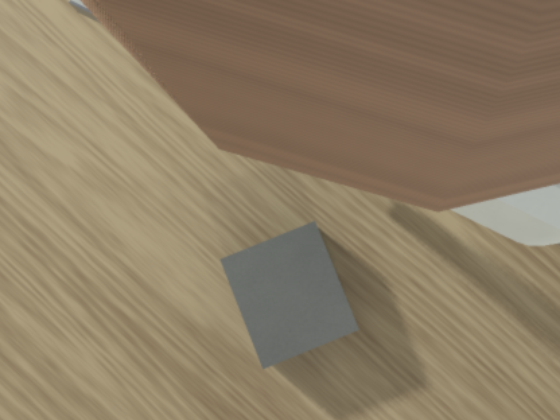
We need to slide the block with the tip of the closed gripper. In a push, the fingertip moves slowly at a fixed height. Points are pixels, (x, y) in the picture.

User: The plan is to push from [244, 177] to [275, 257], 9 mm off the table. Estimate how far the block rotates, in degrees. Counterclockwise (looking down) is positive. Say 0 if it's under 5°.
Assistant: 0
